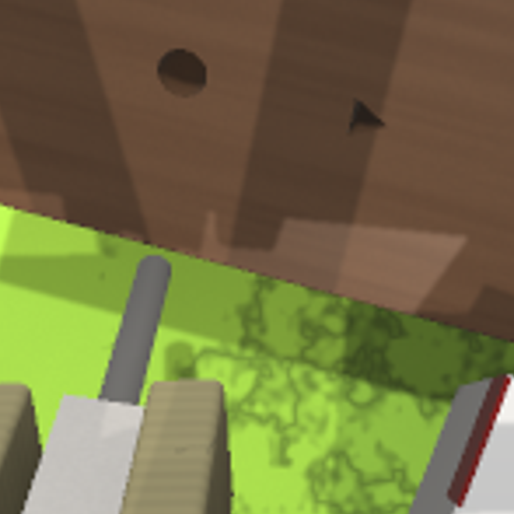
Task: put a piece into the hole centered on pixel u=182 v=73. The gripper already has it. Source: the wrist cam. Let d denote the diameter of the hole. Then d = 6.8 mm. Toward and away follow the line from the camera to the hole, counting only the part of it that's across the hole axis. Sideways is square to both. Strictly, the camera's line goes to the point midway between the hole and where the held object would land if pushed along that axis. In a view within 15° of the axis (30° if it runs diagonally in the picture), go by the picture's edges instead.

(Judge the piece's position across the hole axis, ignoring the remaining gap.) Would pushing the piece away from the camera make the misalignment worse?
Yes
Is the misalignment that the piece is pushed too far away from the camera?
Yes
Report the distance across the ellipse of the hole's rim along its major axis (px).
52
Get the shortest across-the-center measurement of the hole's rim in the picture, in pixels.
45
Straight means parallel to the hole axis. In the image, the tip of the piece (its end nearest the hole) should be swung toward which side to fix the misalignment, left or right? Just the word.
right
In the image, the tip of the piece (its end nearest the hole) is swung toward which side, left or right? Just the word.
left
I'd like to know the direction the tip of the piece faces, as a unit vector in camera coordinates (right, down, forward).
[0.00, -0.47, 0.88]
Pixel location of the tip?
[154, 269]
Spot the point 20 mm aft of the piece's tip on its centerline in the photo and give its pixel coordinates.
[132, 350]
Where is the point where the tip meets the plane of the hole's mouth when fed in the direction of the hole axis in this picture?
[157, 265]
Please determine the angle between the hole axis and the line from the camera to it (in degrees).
27
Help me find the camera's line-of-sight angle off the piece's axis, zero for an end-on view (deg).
32
